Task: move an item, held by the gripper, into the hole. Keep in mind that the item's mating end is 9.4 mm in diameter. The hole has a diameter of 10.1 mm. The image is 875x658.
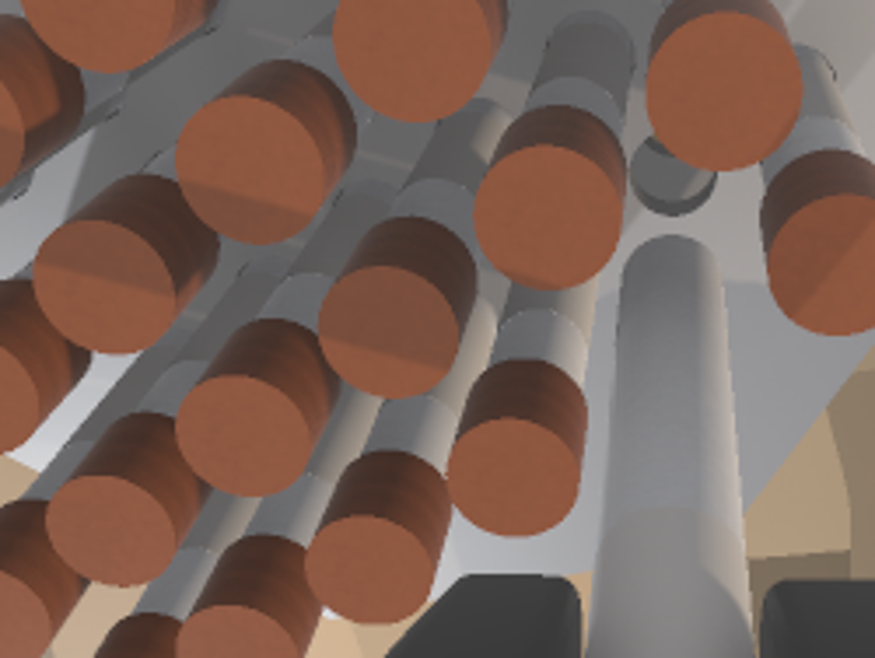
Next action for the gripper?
It's lined up and straight, so push it straight in.

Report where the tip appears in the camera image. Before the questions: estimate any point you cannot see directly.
[671, 279]

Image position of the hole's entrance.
[673, 173]

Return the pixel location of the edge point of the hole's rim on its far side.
[672, 216]

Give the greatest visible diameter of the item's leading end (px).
91 px

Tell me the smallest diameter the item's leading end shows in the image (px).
86 px

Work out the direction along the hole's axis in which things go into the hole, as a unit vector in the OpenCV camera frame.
[0.05, -0.49, 0.87]

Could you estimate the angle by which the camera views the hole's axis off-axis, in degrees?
16.2°

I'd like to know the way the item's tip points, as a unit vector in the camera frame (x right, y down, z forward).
[0.05, -0.50, 0.87]

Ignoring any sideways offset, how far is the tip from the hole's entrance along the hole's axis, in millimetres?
35 mm

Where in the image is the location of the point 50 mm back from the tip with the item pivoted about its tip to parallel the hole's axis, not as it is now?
[667, 565]

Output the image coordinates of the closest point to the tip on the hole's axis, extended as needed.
[671, 283]

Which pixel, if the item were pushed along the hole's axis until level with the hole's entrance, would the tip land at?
[673, 170]
